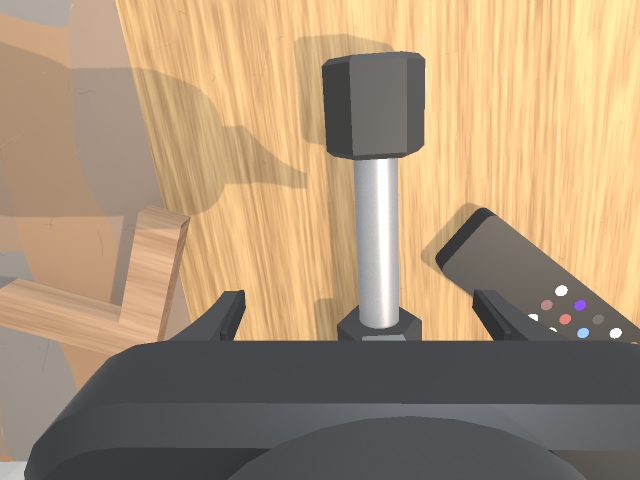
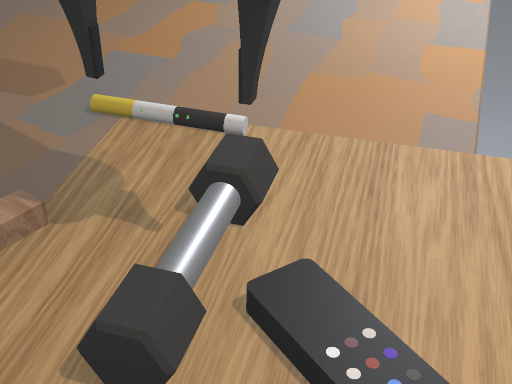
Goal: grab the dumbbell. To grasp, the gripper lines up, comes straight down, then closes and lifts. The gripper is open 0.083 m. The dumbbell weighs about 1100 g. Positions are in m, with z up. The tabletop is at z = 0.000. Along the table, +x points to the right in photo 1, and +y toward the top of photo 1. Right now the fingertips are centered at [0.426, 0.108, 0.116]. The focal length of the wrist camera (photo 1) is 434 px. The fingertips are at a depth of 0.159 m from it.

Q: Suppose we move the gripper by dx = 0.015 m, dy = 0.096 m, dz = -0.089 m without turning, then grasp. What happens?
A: The fingers miss it, and close on air.

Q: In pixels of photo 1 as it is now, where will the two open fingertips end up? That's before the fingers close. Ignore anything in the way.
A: [299, 41] and [469, 38]

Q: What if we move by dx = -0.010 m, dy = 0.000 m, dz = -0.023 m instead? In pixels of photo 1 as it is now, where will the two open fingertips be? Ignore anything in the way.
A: [232, 274] and [432, 273]

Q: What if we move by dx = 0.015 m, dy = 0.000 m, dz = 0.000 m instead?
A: [285, 299] and [513, 298]
